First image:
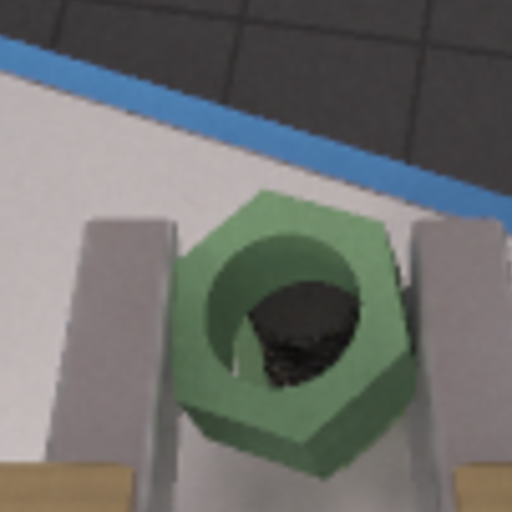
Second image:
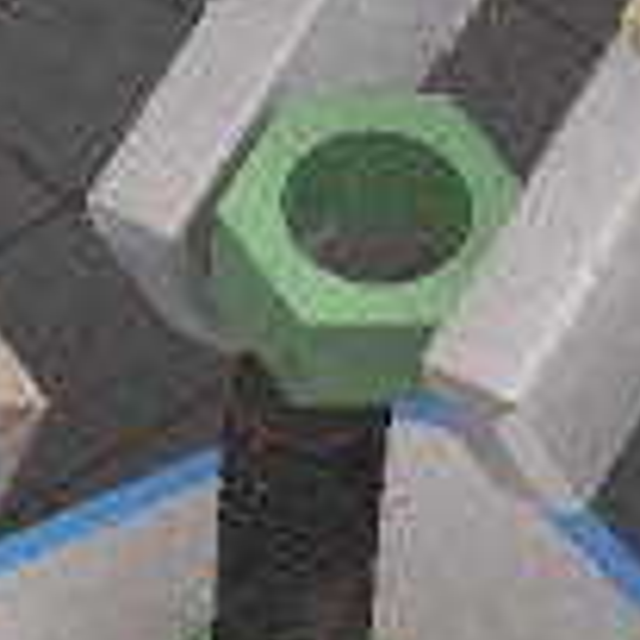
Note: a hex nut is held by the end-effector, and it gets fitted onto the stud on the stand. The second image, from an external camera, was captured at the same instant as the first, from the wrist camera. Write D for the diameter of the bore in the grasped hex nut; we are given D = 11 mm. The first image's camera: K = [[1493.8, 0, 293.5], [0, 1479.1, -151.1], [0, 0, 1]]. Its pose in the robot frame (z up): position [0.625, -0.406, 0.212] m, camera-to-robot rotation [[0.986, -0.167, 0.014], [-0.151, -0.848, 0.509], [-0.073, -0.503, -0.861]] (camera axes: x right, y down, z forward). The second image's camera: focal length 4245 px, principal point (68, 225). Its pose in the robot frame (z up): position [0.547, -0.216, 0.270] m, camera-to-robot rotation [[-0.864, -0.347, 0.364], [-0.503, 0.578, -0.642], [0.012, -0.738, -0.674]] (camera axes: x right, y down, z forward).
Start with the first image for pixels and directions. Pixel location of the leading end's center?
(305, 352)
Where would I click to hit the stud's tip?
(301, 277)
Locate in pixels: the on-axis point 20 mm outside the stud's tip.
(279, 199)
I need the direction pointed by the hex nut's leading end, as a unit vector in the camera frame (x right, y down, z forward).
[0.20, 0.62, 0.76]
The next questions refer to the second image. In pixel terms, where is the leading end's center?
(366, 294)
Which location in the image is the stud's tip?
(308, 384)
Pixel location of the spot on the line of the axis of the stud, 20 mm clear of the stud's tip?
(327, 121)
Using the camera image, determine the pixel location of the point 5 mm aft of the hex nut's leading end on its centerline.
(372, 243)
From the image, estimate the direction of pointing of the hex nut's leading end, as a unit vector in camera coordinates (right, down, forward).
[-0.01, 0.59, 0.81]
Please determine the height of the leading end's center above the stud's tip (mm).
2.4 mm
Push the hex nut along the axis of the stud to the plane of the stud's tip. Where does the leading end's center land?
(363, 324)
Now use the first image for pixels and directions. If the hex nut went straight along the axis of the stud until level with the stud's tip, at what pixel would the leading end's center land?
(307, 359)
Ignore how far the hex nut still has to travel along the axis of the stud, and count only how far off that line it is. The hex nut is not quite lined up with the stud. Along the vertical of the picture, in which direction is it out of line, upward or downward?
Downward
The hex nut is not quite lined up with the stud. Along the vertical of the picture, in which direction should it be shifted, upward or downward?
Upward
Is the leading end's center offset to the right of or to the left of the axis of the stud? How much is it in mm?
Right, 0.5 mm
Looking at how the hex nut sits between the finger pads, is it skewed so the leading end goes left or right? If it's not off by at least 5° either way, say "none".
Right
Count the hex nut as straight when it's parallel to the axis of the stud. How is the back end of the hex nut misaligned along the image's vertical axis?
Tilted up
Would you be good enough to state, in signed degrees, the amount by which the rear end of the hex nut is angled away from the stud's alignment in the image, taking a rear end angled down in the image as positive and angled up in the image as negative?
-8.7°
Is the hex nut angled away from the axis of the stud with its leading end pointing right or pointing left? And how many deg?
Right, 7.2°
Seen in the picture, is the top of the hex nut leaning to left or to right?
left
